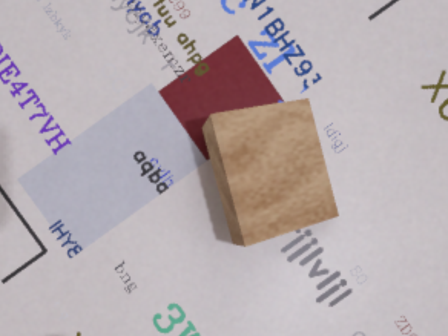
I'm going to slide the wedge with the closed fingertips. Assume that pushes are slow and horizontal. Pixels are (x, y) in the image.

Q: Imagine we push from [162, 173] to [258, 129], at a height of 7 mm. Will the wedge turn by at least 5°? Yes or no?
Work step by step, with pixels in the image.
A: In the image, it goes mostly right.
The center of mass is at [260, 173].
The push's line passes above the center of mass.
Pushing right, above the center of mass, turns it clockwise.
Answer: Yes
